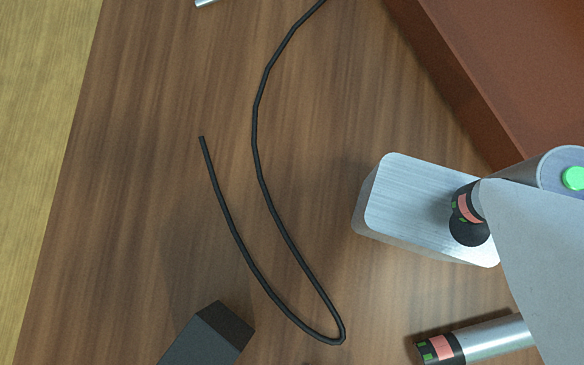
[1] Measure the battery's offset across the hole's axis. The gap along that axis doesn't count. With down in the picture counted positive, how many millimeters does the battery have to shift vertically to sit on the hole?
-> 9.3 mm
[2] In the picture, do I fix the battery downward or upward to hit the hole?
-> Fix it downward in the picture.
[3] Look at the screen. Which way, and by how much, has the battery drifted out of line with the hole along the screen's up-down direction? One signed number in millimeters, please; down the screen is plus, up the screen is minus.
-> -9.3 mm
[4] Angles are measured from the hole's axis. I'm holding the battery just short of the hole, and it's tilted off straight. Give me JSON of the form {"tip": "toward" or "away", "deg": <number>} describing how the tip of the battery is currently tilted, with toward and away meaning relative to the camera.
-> {"tip": "away", "deg": 3}
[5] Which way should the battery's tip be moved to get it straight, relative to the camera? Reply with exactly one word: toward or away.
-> toward
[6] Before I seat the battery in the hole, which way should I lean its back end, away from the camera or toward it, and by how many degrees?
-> Away from the camera, by 3 degrees.
